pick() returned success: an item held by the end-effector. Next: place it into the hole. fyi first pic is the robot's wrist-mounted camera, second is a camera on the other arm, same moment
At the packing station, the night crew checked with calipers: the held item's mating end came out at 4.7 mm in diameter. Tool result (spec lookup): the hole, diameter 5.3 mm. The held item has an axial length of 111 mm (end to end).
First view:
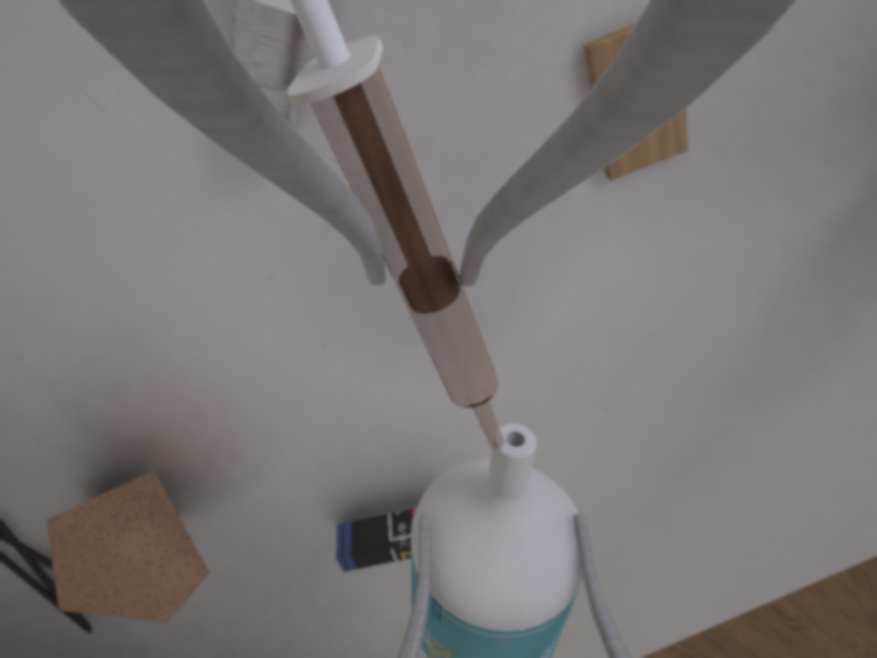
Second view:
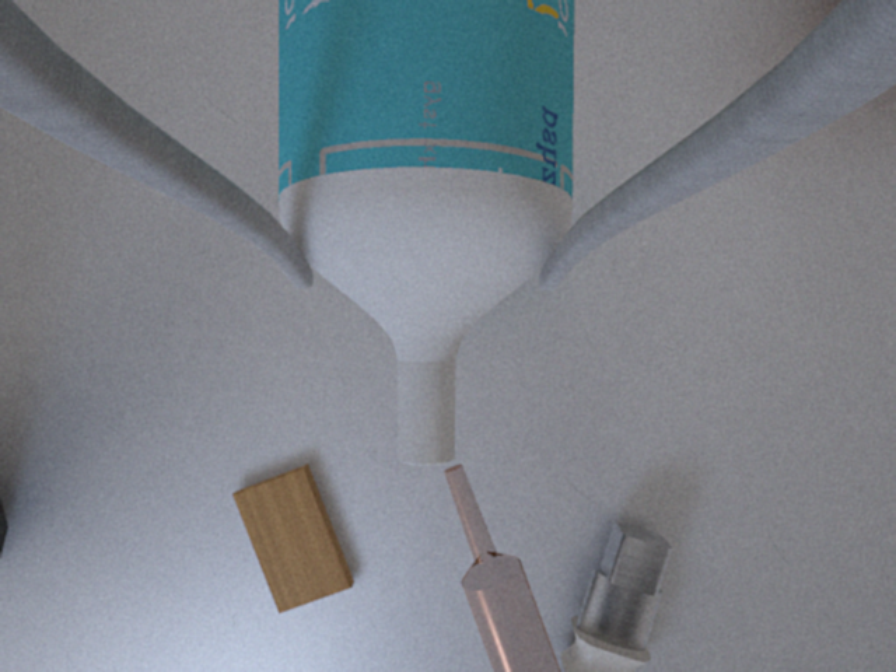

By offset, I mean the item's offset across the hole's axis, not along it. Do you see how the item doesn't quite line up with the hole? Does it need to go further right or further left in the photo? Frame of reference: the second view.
It needs to go further left.
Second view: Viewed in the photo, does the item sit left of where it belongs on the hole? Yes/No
No
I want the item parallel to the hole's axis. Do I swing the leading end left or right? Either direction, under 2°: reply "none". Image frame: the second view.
right
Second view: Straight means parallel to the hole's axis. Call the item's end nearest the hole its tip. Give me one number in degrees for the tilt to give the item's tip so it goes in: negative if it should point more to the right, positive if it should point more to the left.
-20°
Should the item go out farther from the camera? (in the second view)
Yes
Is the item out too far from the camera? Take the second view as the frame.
No
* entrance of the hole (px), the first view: (515,438)
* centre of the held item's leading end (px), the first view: (497,442)
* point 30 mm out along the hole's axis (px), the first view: (530,354)
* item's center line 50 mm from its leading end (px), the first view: (434,295)
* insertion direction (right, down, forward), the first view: [-0.03, 0.78, 0.63]
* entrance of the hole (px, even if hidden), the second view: (426,458)
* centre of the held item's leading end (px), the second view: (453,468)
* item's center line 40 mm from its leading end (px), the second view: (523,659)
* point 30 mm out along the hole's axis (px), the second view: (425,609)
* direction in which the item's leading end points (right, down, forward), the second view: [-0.34, -0.94, -0.02]
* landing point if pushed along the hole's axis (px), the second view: (453,461)
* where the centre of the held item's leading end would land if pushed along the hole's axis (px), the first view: (496,446)
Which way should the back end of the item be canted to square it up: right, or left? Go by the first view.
It should be canted right.
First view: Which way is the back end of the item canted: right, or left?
It's canted left.
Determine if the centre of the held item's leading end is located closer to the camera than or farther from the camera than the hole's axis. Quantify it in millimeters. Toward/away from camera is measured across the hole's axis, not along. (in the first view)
closer, 3.6 mm
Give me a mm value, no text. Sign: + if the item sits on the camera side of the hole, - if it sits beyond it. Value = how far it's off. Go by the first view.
3.6
